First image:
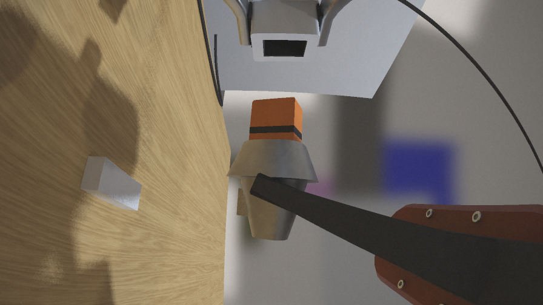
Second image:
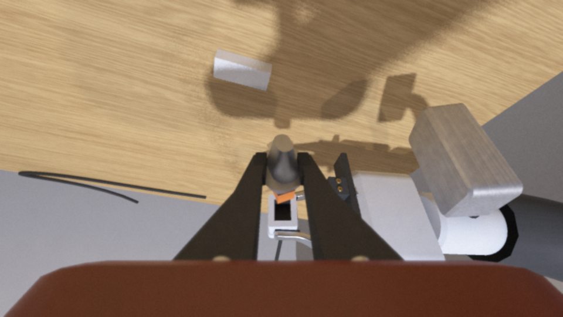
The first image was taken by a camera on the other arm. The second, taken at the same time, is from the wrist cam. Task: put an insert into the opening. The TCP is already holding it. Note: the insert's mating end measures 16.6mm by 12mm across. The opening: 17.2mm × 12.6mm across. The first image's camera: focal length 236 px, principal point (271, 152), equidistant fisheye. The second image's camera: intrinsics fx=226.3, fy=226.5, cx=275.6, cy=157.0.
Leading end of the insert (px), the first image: (278, 104)
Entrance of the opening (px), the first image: (284, 48)
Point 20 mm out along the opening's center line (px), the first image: (285, 91)
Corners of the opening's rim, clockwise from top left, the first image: (263, 40), (306, 41), (302, 56), (264, 56)
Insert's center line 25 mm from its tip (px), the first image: (274, 168)
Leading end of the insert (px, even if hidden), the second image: (281, 191)
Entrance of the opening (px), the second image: (282, 209)
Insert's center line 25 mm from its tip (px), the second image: (282, 170)
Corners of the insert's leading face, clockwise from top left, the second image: (270, 185), (285, 180), (293, 198), (278, 203)
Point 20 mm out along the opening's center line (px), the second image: (281, 198)
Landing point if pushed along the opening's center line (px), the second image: (282, 206)
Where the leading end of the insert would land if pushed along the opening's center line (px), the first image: (277, 48)
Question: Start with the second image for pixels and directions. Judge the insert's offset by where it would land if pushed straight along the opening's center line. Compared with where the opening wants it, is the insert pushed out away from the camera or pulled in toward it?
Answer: Pushed out
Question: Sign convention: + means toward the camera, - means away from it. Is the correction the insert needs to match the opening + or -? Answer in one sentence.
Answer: The correction is +.
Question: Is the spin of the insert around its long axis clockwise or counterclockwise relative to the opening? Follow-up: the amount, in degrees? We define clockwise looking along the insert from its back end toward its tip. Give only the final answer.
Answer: 20° counterclockwise
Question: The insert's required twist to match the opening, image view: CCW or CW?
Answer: CW
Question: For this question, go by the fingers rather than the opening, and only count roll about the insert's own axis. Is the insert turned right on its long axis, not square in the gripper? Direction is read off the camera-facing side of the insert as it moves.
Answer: Yes
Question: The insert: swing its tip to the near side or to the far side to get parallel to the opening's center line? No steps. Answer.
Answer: Far side
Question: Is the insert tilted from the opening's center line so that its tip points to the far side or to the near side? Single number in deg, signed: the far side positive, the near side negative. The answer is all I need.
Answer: -4
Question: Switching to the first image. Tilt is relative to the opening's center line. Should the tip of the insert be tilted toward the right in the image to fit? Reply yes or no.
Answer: no
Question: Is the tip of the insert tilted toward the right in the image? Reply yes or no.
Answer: yes
